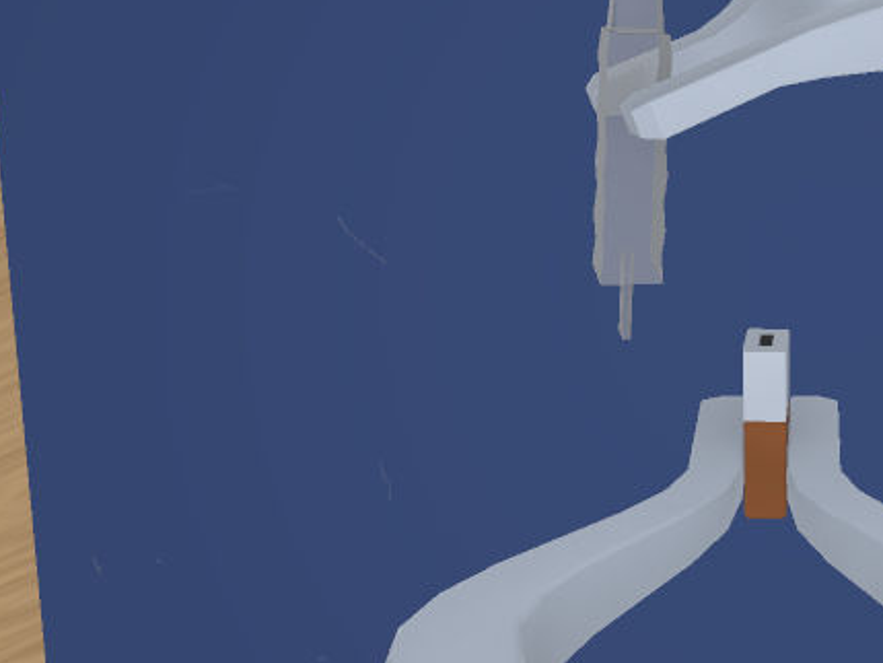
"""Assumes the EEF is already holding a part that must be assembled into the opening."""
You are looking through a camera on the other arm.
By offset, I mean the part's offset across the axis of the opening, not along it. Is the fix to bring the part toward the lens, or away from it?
Toward the lens, 4 mm.
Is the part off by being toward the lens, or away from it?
Away from the lens, 4 mm.
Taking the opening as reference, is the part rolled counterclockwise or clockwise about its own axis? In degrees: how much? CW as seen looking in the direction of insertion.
Can't tell exactly from this view: probably between 7° counterclockwise and 43° counterclockwise. I'd look again from closer, or from another side.
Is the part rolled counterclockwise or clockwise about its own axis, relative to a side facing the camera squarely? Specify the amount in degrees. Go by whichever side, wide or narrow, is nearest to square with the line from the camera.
Hard to tell from this view: probably between 14° clockwise and 21° counterclockwise. I'd look again from closer, or from another side.
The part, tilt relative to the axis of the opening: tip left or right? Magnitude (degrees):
Left, 4°
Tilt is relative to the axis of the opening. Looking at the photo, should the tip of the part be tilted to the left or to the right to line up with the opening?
To the right.
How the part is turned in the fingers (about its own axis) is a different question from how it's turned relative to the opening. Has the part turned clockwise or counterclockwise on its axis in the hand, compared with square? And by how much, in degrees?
Unclear from this view: probably between 31° clockwise and 5° counterclockwise. I'd look again from closer, or from another side.
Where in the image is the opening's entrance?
(766, 340)
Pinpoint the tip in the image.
(624, 334)
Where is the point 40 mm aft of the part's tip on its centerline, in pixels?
(635, 33)
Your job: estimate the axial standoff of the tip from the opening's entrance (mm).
0 mm
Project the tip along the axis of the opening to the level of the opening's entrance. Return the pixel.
(624, 336)
